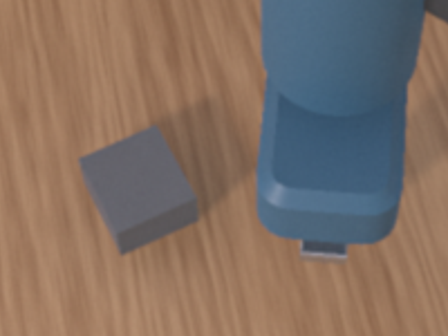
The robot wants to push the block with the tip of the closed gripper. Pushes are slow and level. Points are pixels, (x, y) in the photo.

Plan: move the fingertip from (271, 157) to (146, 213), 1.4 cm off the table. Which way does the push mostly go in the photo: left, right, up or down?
left

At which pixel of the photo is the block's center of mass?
(138, 189)

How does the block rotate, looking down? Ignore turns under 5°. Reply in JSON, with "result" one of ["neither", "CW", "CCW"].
{"result": "CW"}
